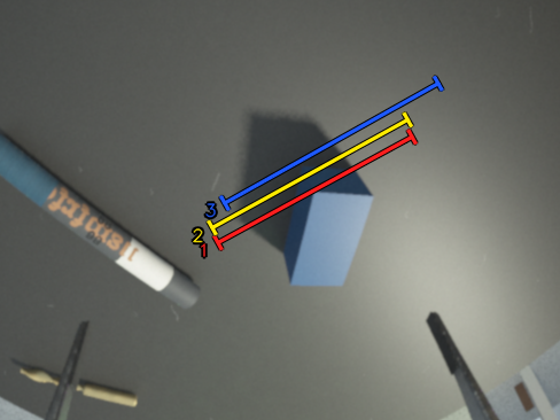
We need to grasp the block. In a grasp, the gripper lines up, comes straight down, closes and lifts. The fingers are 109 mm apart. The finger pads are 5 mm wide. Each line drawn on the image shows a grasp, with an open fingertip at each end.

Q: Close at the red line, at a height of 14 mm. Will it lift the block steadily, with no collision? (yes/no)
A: no
